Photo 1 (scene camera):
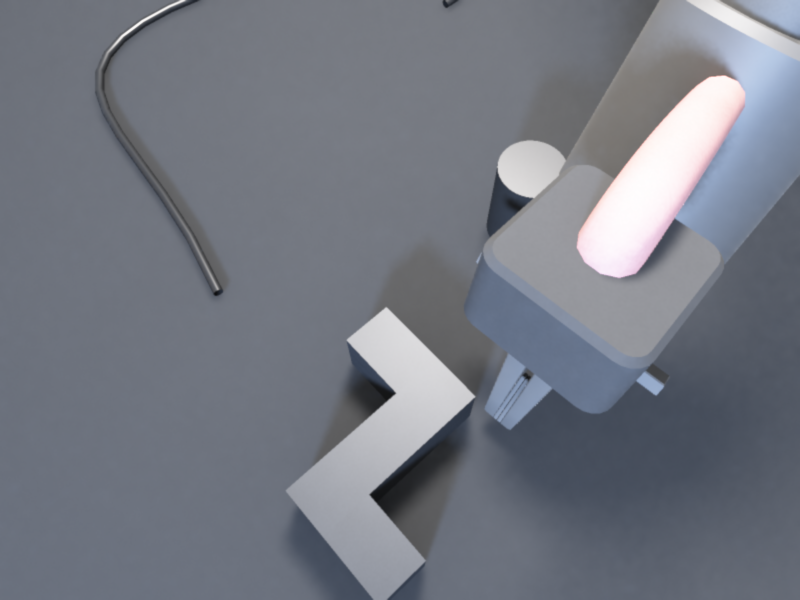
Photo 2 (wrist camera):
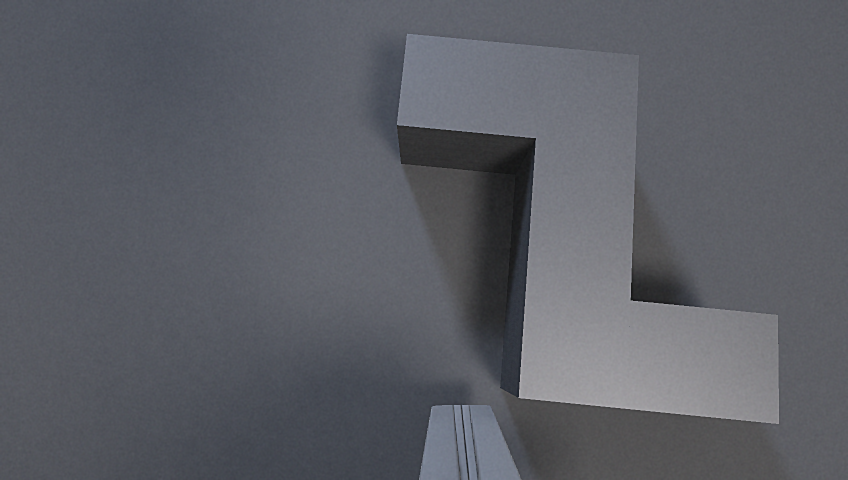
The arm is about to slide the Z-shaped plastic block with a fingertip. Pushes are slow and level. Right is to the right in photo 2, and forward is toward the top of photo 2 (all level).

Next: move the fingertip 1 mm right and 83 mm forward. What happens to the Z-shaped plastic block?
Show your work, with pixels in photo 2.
The push goes from (461, 410) to (462, 99).
In photo 2, it goes mostly up.
The center of mass is at (566, 230). Projected to the push's height, it's at (562, 232).
The push's line passes left of the center of mass.
Pushing up, left of the center of mass, turns it clockwise.
Answer: It slides, and turns clockwise by about 10° (seen from above).
